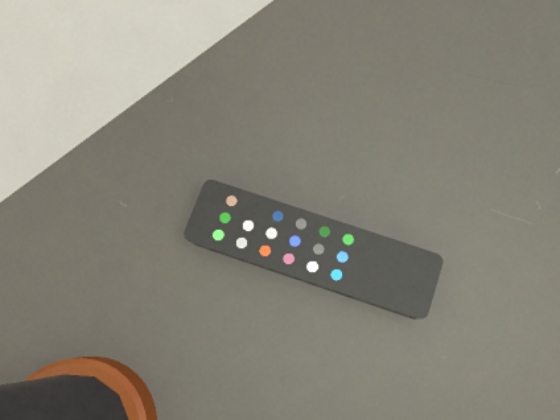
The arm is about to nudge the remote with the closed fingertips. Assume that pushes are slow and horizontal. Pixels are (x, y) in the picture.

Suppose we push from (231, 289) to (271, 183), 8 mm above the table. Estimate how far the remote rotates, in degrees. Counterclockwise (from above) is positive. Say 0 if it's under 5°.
-41
